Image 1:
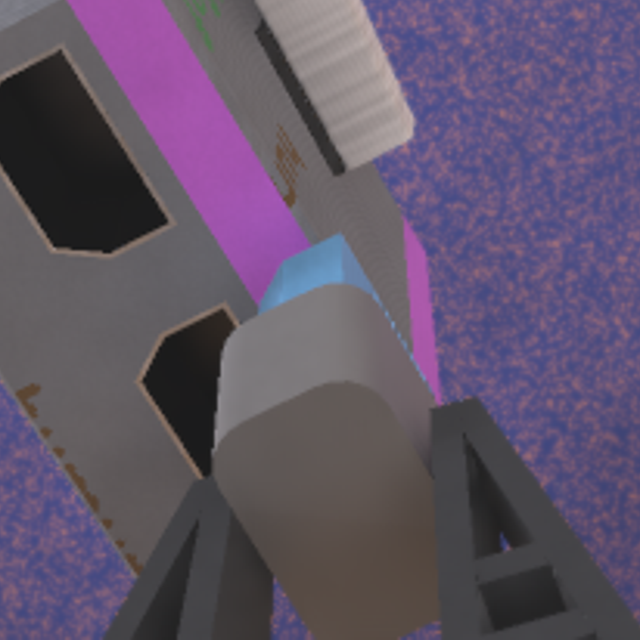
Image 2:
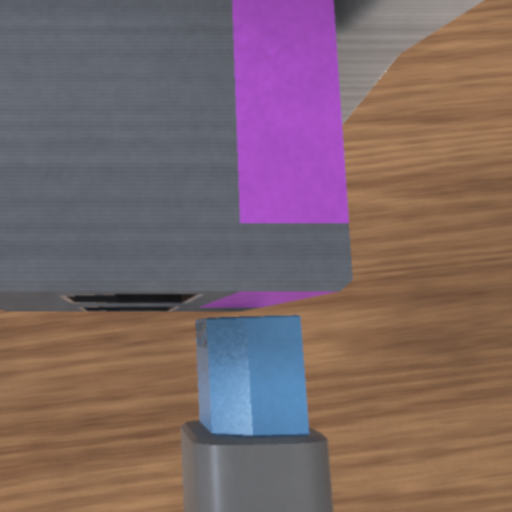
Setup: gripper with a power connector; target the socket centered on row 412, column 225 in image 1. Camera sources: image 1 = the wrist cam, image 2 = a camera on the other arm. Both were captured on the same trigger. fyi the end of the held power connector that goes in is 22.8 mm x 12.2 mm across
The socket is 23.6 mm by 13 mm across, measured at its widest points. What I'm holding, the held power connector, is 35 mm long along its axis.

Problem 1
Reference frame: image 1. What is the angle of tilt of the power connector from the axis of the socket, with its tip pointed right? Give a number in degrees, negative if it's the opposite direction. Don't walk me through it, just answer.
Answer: -1

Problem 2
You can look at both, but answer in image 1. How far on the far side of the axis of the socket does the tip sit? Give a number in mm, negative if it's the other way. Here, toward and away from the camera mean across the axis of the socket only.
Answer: -11.4

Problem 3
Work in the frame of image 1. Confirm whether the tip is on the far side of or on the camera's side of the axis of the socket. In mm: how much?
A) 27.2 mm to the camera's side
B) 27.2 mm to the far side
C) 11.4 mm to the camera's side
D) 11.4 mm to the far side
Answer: C
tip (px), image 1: (340, 335)
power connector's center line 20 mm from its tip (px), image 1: (344, 431)
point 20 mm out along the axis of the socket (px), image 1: (213, 516)
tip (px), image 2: (241, 317)
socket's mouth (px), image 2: (128, 308)
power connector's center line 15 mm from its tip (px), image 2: (248, 426)
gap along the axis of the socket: 1.3 mm
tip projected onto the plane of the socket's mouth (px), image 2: (241, 308)
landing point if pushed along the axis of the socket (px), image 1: (340, 330)

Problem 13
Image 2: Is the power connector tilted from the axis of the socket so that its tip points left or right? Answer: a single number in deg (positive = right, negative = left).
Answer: -1
